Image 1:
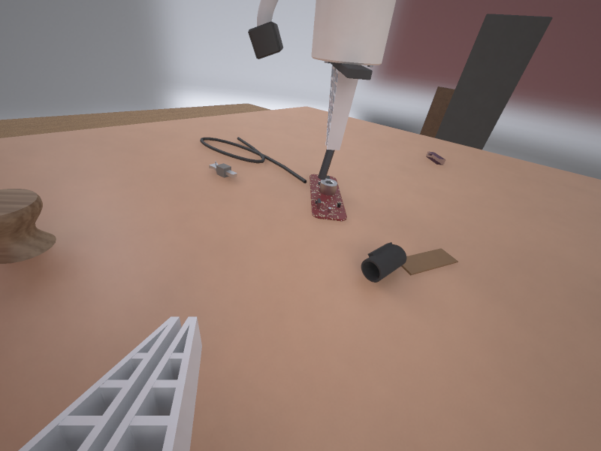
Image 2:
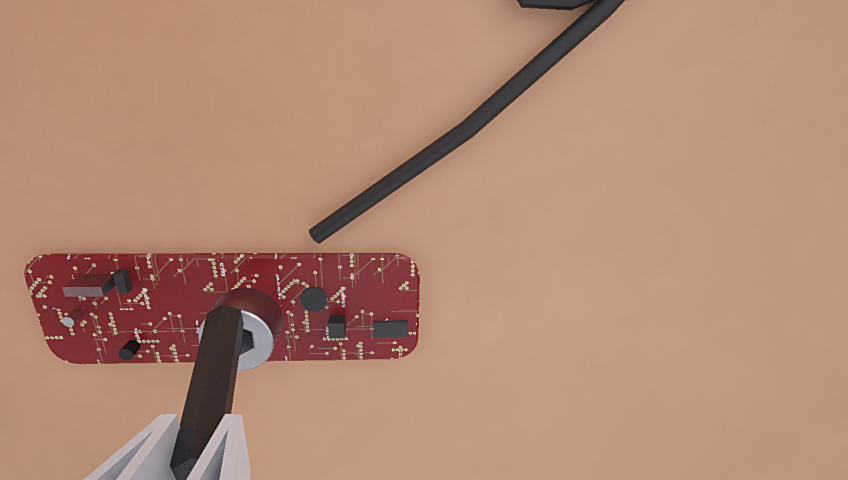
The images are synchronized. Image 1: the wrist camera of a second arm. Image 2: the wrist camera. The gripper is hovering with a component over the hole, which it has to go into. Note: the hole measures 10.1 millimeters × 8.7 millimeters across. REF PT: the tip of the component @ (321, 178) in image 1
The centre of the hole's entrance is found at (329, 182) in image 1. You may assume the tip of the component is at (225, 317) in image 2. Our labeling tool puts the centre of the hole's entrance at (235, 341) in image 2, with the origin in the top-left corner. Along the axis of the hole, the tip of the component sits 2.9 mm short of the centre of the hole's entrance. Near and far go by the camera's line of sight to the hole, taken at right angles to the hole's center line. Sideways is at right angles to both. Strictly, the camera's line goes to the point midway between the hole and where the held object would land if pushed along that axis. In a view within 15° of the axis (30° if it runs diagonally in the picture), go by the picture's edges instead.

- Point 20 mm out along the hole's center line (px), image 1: (332, 165)
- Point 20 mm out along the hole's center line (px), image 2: (208, 393)
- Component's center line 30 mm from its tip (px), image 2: (207, 414)
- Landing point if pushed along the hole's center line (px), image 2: (229, 311)
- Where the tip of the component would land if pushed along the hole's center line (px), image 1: (321, 181)

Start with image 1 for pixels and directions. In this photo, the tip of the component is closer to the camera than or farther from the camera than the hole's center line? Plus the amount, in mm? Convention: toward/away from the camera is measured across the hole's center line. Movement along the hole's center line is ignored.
Closer, 2 mm

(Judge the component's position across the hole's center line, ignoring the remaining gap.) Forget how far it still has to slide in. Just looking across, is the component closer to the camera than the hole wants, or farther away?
closer

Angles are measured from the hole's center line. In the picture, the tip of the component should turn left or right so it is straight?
right

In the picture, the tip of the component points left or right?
left

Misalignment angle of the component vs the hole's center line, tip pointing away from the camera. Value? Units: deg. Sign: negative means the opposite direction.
-11
